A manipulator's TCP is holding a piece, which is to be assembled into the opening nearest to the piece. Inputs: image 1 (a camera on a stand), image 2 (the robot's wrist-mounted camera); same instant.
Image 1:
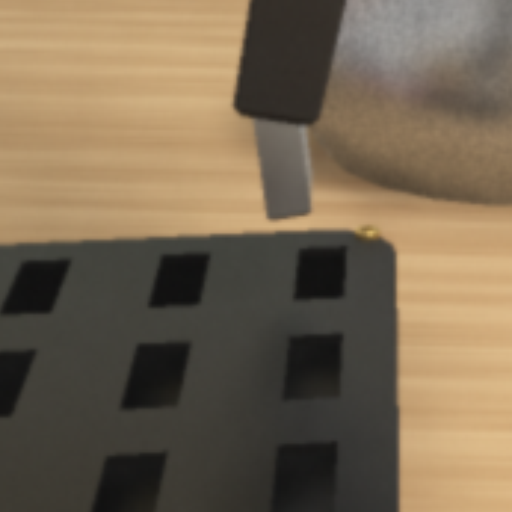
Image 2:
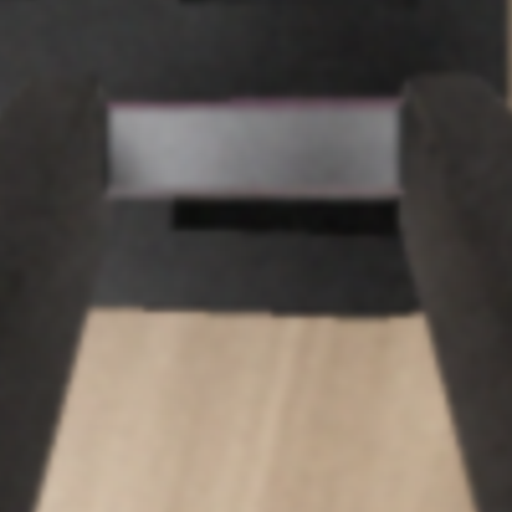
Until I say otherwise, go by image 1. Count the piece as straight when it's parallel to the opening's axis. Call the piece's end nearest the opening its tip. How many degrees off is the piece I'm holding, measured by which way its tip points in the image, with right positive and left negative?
6°
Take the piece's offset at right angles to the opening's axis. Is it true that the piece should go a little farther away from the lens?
Yes
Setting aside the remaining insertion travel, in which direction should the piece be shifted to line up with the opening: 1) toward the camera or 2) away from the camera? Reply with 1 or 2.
2
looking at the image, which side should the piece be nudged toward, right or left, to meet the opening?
right
